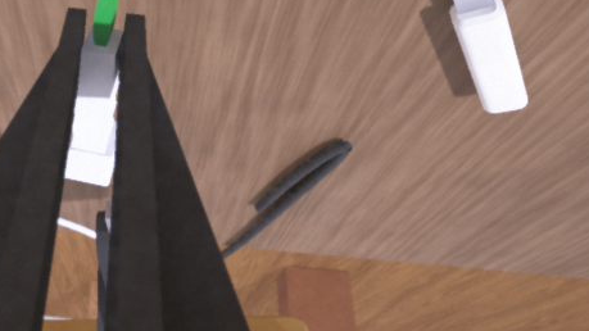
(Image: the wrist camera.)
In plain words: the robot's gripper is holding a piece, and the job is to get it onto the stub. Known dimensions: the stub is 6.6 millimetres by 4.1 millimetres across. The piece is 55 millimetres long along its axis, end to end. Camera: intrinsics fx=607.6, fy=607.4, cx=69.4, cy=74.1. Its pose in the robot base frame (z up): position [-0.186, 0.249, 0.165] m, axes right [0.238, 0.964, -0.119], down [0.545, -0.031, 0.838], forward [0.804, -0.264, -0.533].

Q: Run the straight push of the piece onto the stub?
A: No. Tilt the piece's tail end 17° left and 6° towards the camera, pivoting on its leading end. Turn it 8° counterclockwise, as seen from its tail end. Move the piece 2.7 mm right and 1.1 mm towards the camera. Then guide it straight on.
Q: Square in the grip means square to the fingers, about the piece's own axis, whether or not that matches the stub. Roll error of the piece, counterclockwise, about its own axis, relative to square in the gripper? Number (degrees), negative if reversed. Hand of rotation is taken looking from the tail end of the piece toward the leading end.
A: -8
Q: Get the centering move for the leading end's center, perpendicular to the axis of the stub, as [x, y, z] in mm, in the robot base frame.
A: [0.0, 2.9, 0.1]
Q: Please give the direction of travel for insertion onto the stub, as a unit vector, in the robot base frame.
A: [0.97, 0.00, 0.23]
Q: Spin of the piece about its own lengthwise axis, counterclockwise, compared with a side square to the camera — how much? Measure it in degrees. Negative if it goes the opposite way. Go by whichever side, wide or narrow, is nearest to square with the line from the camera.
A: -8
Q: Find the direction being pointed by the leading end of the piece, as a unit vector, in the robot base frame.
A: [0.88, -0.23, 0.42]
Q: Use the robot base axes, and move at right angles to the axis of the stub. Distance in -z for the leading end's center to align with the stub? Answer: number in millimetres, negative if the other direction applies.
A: -0.1
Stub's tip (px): (112, 209)
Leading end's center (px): (89, 163)
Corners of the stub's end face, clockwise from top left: (105, 200), (118, 200), (118, 218), (105, 218)
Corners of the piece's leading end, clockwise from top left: (73, 141), (117, 150), (108, 187), (60, 177)
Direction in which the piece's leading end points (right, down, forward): [-0.06, 0.84, 0.54]
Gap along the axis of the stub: 22.4 mm
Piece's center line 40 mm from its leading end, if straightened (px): (60, 60)
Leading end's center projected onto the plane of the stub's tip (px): (102, 208)
